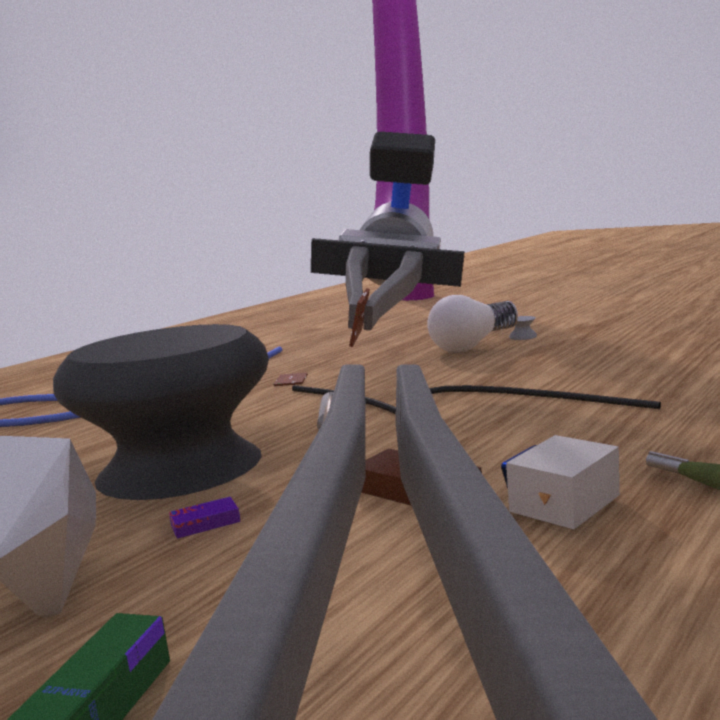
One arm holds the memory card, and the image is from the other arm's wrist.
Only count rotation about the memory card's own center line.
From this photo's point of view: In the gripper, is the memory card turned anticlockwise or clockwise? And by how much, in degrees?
clockwise, 7°

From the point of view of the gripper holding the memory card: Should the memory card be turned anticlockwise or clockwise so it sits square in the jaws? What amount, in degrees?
clockwise, 7°
